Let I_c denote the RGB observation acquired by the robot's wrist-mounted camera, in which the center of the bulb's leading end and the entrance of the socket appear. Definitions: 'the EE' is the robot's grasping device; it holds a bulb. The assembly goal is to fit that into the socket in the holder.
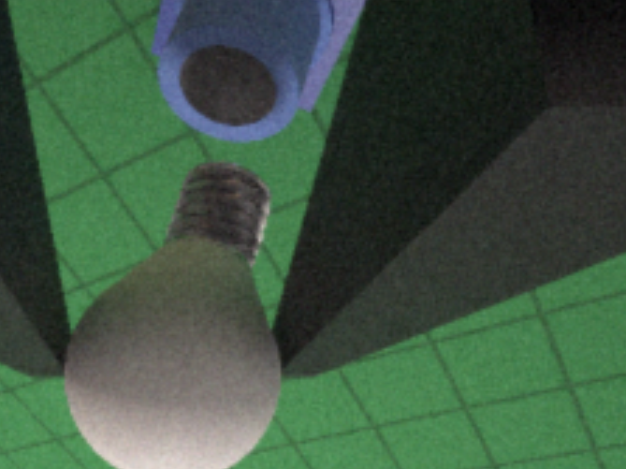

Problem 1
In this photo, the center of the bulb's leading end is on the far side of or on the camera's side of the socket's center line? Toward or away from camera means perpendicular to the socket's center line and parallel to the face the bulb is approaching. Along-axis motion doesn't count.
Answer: far side
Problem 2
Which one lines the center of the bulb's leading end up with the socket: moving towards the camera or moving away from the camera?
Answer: towards
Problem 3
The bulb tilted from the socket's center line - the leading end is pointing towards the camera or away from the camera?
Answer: towards
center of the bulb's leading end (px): (228, 188)
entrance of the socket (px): (227, 87)
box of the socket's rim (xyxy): [179, 45, 276, 125]
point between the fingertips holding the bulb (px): (171, 355)
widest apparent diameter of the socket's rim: 101 px
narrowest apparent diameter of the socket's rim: 76 px
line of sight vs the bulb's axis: 56 deg
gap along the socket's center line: 14.8 mm
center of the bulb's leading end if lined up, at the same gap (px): (204, 147)
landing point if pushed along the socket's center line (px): (248, 129)
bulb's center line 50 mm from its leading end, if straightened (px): (145, 429)
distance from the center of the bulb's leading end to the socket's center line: 10.4 mm
